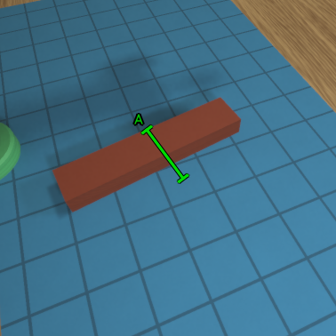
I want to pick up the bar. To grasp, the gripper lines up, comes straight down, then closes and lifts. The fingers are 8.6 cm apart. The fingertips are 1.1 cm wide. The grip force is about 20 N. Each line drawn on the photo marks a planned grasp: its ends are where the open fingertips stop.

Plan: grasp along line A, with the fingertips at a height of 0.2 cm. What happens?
It's held firmly, and lifts cleanly.
